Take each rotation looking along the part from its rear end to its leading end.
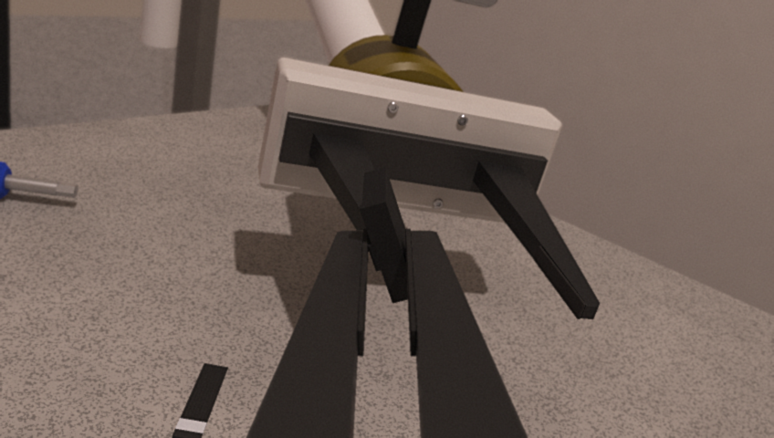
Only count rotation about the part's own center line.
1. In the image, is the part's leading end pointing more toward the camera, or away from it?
Away
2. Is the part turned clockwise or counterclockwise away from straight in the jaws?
Counterclockwise
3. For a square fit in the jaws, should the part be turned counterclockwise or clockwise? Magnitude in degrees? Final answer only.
Clockwise, 17 degrees
